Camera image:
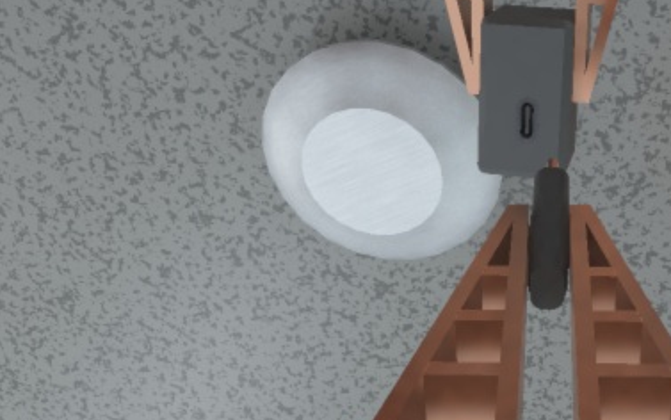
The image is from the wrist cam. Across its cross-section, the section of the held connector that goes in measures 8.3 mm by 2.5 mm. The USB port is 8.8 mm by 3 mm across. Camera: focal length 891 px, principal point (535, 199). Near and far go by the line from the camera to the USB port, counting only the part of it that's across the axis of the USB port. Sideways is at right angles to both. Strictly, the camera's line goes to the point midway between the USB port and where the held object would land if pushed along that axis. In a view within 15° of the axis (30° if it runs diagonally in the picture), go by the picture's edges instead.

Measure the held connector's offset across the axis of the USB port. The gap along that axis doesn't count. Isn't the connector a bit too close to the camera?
No
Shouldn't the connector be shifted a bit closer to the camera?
Yes
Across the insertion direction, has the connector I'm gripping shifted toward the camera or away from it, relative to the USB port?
It has shifted away from the camera.
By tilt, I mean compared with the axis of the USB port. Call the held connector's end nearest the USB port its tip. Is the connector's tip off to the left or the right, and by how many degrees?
The left, 10°
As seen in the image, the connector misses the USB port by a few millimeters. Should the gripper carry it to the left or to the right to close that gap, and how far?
To the left, 11.0 mm
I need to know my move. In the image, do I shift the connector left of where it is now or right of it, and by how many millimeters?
Left of it, 11.0 mm
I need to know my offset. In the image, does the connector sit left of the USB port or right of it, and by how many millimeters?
Right of it, 11.0 mm
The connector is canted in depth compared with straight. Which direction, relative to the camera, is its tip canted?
Toward the camera
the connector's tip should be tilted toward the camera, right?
no
